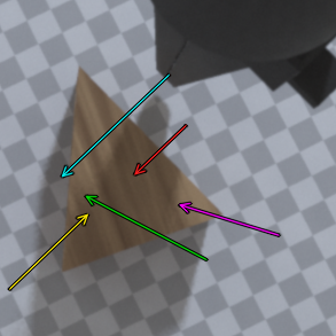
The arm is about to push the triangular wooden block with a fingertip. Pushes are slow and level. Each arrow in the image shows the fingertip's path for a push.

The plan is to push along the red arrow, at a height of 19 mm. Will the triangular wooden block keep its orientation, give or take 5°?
Yes.
